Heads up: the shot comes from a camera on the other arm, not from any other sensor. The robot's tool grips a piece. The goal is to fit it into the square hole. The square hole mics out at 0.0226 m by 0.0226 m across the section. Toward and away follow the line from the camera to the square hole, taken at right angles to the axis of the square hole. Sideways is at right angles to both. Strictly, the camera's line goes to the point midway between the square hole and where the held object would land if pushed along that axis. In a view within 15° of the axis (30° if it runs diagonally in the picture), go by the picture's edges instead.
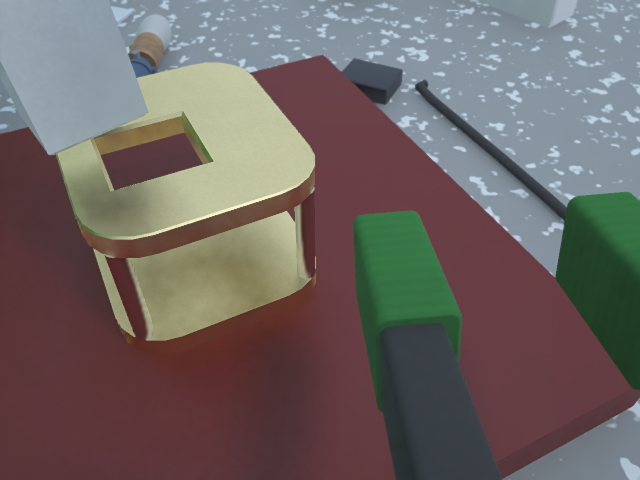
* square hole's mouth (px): [149, 147]
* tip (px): [84, 117]
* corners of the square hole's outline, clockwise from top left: [92, 135], [180, 113], [209, 160], [113, 188]
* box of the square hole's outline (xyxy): [92, 113, 209, 188]
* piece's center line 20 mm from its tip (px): [45, 30]
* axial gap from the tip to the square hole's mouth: 12.0 mm
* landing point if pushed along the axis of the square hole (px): [98, 160]
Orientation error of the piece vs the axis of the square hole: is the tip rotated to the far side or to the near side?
near side
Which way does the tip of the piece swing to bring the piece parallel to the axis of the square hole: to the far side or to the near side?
far side
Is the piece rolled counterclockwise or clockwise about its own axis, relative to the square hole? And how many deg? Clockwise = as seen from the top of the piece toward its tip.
counterclockwise, 10°
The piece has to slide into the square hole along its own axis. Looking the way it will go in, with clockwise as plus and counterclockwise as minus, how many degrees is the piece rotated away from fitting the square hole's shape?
-10°
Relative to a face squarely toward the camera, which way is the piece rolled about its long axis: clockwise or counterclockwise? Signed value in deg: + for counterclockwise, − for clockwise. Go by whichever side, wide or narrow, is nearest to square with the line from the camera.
9
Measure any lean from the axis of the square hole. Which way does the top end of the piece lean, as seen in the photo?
Left
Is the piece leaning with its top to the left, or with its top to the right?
Top to the left
